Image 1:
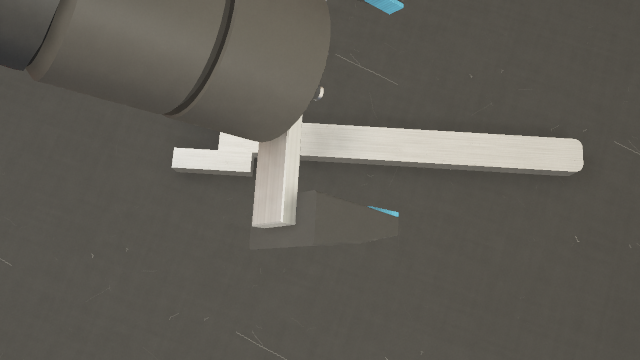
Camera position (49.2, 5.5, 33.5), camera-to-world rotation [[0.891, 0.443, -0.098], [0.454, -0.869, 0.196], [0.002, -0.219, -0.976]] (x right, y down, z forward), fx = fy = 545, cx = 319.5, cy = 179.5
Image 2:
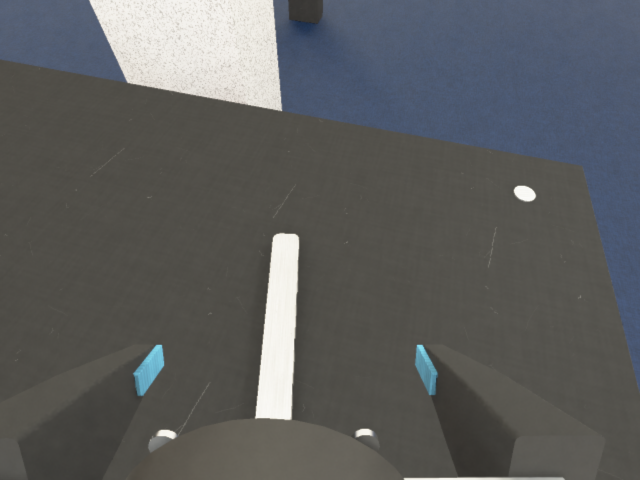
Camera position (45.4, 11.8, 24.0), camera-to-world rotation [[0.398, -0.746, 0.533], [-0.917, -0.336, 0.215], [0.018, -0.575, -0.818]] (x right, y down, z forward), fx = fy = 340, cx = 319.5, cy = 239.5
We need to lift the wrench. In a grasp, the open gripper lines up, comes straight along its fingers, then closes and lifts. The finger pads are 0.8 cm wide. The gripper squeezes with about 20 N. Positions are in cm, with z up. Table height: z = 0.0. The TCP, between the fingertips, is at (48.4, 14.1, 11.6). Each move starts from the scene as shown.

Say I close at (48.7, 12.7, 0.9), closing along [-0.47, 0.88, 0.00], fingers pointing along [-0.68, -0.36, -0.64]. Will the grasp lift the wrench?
Yes

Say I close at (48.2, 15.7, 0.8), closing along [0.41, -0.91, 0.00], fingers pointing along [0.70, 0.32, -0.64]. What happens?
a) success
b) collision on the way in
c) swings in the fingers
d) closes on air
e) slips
a

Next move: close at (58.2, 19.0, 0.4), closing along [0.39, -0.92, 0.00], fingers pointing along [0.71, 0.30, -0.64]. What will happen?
It swings in the fingers, since they grip too far from its center of mass.

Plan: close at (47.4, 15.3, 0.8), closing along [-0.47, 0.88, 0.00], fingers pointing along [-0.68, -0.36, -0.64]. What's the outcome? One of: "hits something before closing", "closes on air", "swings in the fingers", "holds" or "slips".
holds

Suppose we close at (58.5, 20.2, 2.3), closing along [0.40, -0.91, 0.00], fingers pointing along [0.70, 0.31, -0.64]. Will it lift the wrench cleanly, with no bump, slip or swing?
No
